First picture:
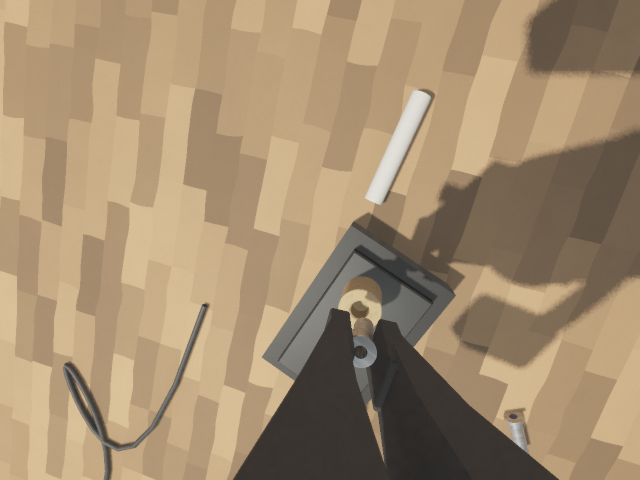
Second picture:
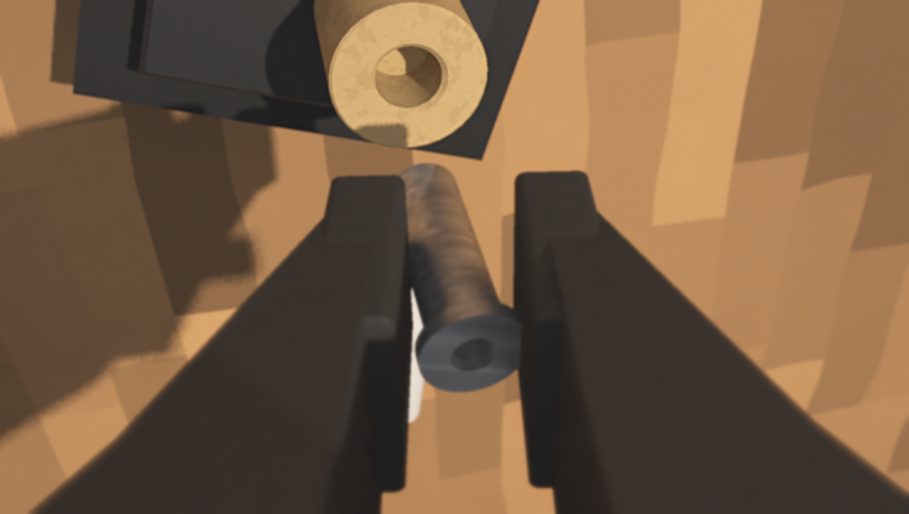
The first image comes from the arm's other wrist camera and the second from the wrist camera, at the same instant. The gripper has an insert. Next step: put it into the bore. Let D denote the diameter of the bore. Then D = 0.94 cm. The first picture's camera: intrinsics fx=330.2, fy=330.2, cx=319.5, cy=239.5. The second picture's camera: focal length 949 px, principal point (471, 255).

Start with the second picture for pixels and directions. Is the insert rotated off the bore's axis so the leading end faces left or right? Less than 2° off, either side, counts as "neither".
neither
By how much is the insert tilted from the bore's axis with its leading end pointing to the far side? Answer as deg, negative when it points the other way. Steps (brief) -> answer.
Leading end at (422, 191)
20 mm back along its center line: (459, 309)
If it were straight, that would be at (455, 297)
The difference has a component of 13.4 px to the far side
At about 7.12 px/mm, that's 13.4 / 7.12 = 1.9 mm
Its rear end leans asin(1.9 / 20) = 5° that way, so its leading end points to the near side
Answer: -5
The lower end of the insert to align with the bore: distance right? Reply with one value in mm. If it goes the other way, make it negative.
+3.0
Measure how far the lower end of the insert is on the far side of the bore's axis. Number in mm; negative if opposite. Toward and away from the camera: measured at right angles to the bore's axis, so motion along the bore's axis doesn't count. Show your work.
The second picture: leading end at (422, 191), bore at (409, 80)
The first picture: leading end at (363, 327), bore at (359, 310)
Let g be the gap along the axis, d the offset away from the second picture's camera, and s the offset to the right in the second picture
s ≈ -3.0 mm
In the second picture it looks 12.8 mm out along the axis: 0.48 g + 0.88 d + 0.02 s = 12.8
In the first picture it looks 6.7 mm out along the axis: 0.37 g - 0.92 d + 0.1 s = 6.7
Solving: g = 23.5 mm, d = 1.8 mm
Answer: +1.8
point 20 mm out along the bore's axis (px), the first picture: (357, 327)
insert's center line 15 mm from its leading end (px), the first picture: (362, 340)
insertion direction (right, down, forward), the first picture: [0.18, -0.17, 0.97]
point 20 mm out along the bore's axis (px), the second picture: (436, 156)
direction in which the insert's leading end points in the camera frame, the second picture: [-0.23, -0.67, 0.71]
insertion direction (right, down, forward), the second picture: [-0.21, -0.60, 0.77]
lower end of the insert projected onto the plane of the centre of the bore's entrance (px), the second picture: (393, 98)
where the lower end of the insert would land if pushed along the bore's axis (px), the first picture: (365, 307)
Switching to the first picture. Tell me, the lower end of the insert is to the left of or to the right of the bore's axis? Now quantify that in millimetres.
2.8 mm right
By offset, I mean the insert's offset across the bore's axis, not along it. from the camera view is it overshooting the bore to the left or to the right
to the right
